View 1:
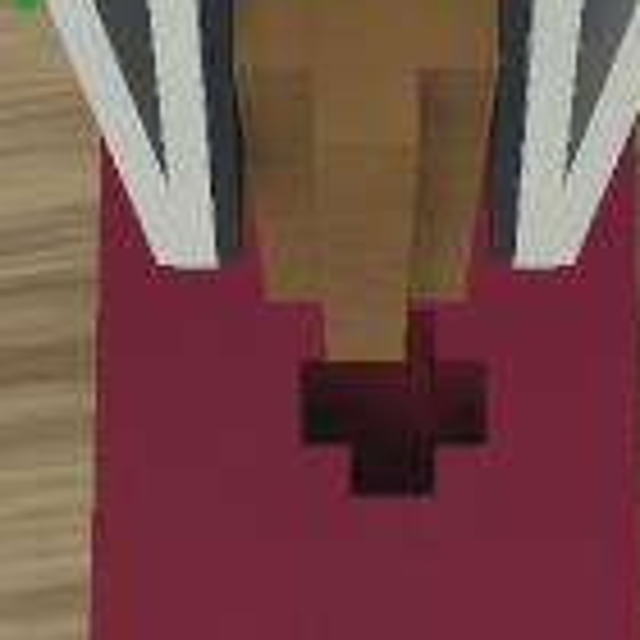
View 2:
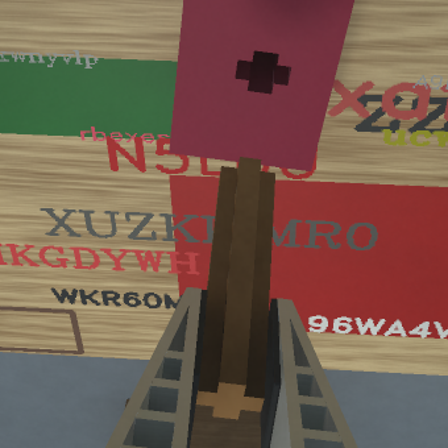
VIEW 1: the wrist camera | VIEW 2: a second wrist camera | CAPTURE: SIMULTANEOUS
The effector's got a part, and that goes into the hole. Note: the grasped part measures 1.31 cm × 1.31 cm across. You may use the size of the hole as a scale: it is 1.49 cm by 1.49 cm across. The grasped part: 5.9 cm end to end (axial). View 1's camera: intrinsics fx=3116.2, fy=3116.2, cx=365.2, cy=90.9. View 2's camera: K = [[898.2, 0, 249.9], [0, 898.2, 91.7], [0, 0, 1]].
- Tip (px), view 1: (365, 265)
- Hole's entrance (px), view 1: (392, 401)
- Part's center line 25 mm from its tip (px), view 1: (365, 177)
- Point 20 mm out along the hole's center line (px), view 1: (394, 355)
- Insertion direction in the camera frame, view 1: [0.00, 0.27, 0.96]
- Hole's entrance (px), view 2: (263, 72)
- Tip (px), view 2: (247, 176)
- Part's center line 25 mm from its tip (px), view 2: (240, 260)
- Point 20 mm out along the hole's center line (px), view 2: (259, 122)
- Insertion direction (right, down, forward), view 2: [0.06, -0.67, 0.74]
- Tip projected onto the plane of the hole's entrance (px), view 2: (256, 65)
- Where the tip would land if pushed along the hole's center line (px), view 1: (365, 374)

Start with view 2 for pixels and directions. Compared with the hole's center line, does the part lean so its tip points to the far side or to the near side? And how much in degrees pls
0°

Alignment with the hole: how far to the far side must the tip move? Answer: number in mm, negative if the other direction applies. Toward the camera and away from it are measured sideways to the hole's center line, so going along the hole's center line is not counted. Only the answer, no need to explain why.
2

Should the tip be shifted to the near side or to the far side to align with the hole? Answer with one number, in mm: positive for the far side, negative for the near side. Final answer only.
2

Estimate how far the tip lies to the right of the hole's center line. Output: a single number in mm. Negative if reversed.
-2

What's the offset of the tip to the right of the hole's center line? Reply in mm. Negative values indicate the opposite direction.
-2

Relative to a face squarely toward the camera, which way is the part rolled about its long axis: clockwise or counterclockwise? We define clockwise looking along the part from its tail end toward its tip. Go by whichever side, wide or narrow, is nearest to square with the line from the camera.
Clockwise

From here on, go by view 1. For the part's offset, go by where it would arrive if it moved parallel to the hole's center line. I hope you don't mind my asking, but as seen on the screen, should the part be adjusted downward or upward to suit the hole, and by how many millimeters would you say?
Downward, 2 mm

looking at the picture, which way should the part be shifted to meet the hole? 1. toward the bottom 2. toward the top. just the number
1
